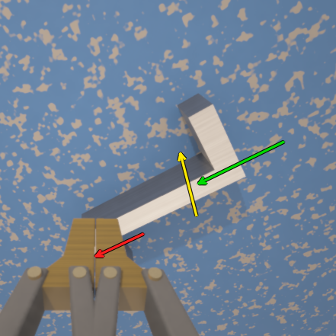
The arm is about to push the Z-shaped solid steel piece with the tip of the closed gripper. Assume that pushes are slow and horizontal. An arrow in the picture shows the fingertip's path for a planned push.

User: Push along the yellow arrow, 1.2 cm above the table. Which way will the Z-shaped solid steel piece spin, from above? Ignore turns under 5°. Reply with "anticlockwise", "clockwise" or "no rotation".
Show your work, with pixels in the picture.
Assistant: The push goes from (196, 215) to (180, 153).
In the picture, it goes mostly up.
The center of mass is at (154, 197).
The push's line passes right of the center of mass.
Pushing up, right of the center of mass, turns it counterclockwise.
Answer: anticlockwise
